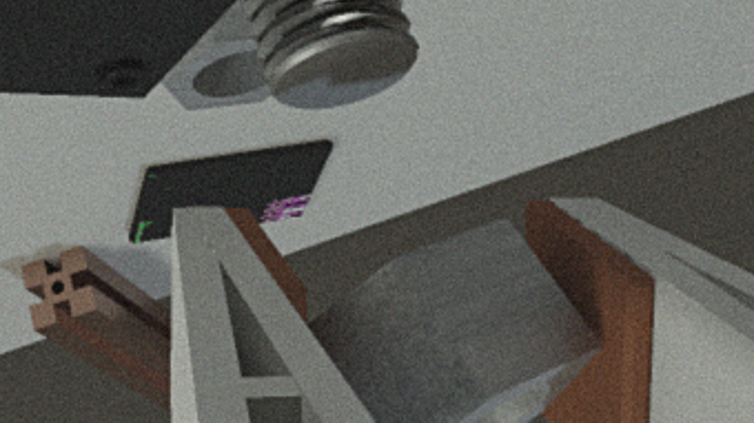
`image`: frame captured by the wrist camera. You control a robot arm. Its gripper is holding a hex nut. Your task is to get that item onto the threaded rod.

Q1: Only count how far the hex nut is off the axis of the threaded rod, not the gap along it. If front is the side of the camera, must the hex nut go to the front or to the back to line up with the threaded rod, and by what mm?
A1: To the back, 1.7 mm.

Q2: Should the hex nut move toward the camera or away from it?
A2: away

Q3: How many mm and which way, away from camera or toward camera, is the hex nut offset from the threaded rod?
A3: 1.7 mm toward the camera.

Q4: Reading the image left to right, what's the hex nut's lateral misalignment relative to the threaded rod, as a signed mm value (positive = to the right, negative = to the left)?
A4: -2.4 mm

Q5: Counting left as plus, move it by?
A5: -2.4 mm

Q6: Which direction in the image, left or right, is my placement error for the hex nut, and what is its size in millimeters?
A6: Left, 2.4 mm

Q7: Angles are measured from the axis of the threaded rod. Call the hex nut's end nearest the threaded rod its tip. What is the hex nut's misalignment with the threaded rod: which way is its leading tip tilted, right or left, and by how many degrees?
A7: Left, 17 degrees

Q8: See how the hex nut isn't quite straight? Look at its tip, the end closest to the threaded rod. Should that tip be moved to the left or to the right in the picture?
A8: Right

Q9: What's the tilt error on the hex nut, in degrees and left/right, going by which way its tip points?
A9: 17° left
